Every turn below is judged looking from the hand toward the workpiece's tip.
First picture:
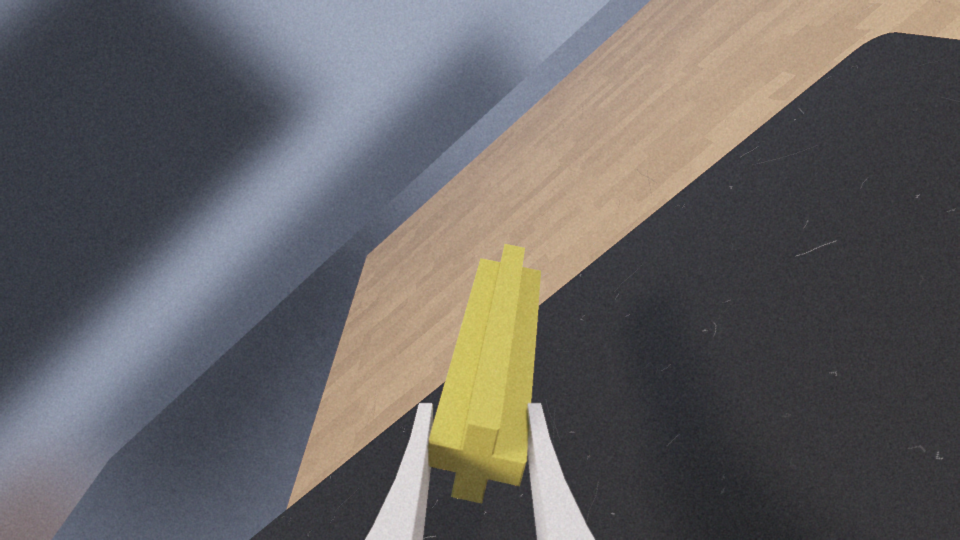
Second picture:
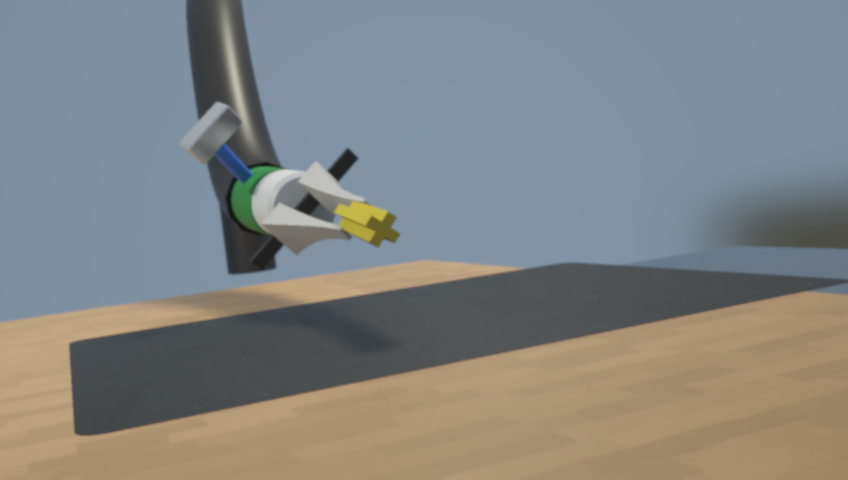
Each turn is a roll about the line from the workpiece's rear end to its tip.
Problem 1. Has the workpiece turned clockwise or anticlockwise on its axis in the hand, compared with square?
clockwise
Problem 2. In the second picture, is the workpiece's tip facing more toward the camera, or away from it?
toward
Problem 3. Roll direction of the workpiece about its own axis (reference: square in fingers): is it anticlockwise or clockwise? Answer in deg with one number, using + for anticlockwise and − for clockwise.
-10
